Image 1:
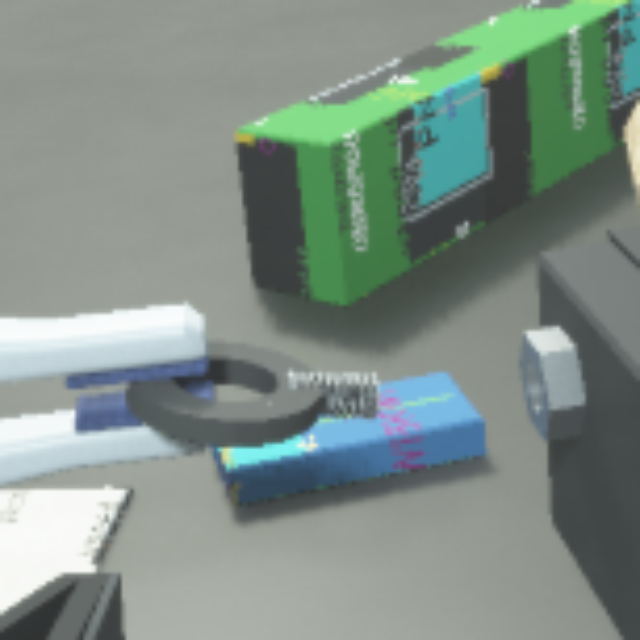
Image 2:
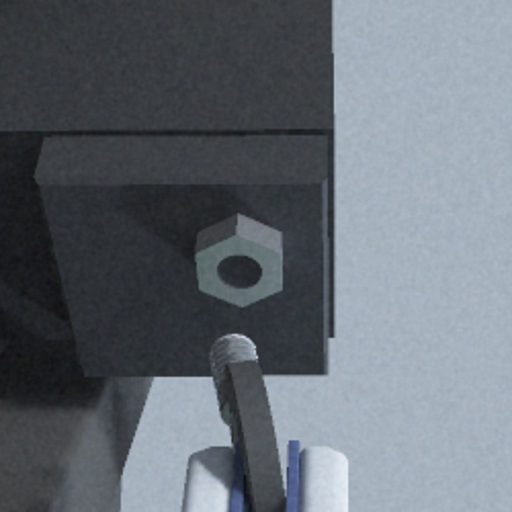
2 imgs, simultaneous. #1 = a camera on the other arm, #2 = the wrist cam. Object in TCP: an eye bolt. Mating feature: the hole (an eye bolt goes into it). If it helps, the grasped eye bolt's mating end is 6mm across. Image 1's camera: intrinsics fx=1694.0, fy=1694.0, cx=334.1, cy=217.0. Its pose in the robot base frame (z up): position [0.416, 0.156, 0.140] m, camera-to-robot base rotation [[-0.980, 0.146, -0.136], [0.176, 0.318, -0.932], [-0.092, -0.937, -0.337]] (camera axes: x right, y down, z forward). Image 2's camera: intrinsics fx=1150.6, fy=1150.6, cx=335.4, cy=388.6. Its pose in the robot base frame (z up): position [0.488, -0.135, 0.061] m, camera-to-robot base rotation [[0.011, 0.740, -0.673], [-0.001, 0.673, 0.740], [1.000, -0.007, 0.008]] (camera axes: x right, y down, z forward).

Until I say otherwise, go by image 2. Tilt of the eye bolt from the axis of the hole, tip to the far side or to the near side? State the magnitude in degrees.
2° to the far side
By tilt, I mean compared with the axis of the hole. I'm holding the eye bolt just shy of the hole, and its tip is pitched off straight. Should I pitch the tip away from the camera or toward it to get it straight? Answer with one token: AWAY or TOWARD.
TOWARD
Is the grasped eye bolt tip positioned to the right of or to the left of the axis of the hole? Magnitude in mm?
0 mm
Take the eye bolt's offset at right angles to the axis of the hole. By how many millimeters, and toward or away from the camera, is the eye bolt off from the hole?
4 mm toward the camera.
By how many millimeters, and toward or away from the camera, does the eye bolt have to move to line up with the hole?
4 mm away from the camera.
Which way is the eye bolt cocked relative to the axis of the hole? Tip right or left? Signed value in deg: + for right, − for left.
-11
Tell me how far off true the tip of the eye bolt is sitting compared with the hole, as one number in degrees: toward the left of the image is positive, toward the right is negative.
11°
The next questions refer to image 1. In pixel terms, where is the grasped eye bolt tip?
[374, 396]
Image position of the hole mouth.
[534, 386]
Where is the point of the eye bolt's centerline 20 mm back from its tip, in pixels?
[213, 392]
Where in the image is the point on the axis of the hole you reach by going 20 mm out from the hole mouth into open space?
[375, 412]
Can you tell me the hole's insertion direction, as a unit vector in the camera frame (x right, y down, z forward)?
[0.98, -0.15, 0.14]
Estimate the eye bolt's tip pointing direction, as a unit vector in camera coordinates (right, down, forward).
[0.98, 0.05, 0.19]
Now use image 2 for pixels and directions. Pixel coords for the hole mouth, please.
[239, 272]
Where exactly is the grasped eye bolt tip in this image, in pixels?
[231, 350]
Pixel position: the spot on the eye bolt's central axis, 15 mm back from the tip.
[250, 438]
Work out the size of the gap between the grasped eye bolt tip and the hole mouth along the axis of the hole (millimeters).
19
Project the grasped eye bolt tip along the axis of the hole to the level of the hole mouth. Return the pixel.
[238, 249]
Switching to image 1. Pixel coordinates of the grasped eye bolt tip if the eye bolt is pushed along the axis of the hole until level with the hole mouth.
[524, 372]
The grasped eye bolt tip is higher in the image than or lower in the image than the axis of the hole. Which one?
Higher
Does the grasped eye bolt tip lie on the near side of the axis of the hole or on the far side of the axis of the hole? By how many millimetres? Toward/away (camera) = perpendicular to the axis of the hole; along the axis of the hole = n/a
4 mm to the far side
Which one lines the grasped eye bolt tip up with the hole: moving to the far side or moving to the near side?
Near side
